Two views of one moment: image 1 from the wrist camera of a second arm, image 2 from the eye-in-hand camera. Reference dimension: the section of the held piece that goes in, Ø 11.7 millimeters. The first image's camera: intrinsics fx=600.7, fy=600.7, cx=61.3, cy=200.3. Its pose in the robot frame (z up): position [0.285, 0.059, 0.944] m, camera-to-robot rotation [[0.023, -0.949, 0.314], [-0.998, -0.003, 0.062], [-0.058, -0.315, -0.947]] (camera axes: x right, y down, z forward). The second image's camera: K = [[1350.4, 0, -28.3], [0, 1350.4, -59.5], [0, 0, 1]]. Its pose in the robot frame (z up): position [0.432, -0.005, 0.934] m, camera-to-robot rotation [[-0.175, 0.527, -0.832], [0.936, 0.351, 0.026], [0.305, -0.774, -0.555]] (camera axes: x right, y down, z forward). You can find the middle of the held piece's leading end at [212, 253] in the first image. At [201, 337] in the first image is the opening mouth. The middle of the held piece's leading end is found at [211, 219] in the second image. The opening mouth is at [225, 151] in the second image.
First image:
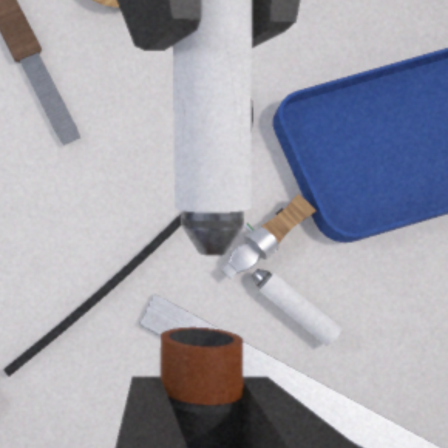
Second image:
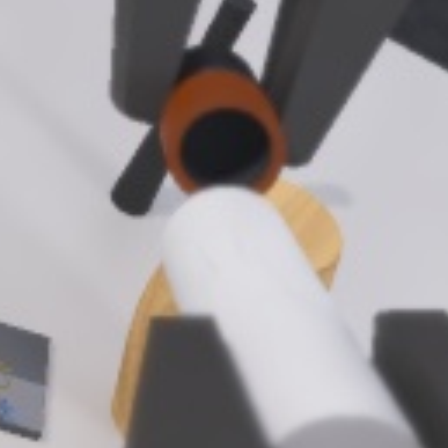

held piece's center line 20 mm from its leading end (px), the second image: [245, 291]

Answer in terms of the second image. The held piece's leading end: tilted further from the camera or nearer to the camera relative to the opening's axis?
further
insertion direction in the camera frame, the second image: [0.05, -0.21, 0.98]

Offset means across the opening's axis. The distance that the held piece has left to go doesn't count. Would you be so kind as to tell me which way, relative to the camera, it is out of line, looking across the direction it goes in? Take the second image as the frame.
Away from the camera

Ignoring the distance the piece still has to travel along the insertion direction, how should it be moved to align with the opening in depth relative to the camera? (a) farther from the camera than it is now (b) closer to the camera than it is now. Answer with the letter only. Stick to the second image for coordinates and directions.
b

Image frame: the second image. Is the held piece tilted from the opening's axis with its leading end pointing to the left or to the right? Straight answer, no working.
left

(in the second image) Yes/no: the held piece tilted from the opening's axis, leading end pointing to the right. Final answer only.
no
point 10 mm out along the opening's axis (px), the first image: [202, 284]
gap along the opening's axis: 15.5 mm
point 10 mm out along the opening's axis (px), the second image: [236, 182]
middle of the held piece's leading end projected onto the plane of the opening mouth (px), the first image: [211, 332]
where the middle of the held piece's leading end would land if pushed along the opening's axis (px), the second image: [196, 169]
